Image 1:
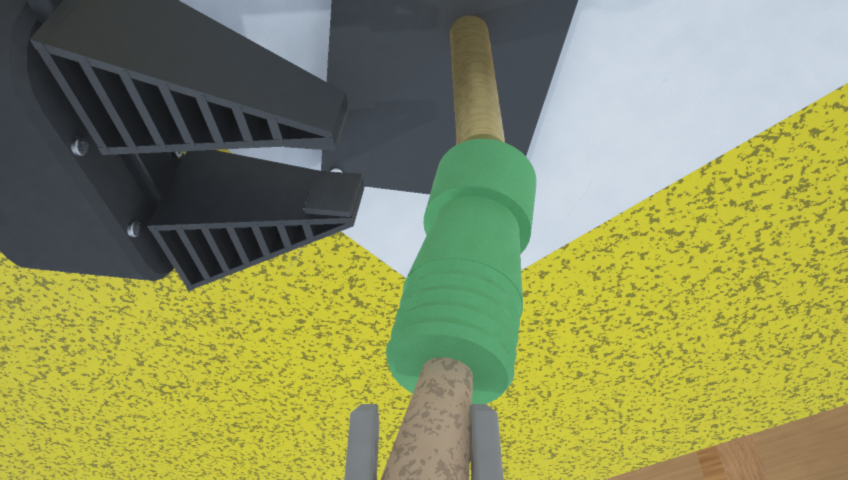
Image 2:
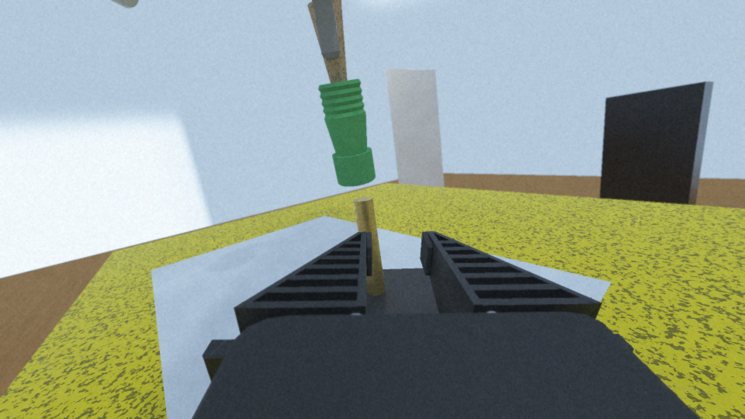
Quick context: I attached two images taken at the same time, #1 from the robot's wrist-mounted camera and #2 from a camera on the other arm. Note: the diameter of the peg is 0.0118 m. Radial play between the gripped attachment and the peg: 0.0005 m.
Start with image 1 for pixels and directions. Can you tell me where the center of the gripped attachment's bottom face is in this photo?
(486, 179)
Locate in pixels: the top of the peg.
(481, 153)
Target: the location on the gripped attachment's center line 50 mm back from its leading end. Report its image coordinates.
(450, 357)
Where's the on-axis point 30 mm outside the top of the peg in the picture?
(490, 240)
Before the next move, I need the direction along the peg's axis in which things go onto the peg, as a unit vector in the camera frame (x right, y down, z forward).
[0.00, -0.70, 0.72]
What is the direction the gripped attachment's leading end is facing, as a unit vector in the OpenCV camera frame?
[0.19, -0.68, 0.71]
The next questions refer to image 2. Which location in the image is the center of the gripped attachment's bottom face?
(356, 179)
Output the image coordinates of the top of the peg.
(362, 199)
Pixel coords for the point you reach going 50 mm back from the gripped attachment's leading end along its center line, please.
(340, 88)
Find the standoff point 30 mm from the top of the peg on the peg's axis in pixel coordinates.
(355, 148)
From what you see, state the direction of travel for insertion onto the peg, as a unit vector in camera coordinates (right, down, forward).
[0.14, 0.96, 0.24]
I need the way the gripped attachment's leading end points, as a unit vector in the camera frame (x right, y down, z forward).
[0.15, 0.90, 0.42]
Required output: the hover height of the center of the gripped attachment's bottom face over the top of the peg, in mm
12.1 mm
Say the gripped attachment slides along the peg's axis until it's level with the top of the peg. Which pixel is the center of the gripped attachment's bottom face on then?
(359, 199)
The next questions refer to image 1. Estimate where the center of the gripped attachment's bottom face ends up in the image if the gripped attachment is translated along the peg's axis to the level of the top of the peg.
(482, 147)
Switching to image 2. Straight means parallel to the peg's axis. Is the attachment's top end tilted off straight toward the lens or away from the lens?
Toward the lens, 11 degrees.
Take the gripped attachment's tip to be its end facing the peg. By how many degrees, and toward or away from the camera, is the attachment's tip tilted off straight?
11 degrees, away from the camera.
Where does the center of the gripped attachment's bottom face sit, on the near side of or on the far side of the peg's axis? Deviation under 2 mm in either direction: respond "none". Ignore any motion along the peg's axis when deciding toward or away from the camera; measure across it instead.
none
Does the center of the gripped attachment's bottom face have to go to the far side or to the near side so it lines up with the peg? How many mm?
near side, 0.4 mm
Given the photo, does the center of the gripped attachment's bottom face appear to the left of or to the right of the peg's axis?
left
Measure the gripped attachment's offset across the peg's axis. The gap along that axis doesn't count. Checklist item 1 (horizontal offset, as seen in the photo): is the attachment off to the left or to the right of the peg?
Left
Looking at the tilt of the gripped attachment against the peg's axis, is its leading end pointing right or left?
right
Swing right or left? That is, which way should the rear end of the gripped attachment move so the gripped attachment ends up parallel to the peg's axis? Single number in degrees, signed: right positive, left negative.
2
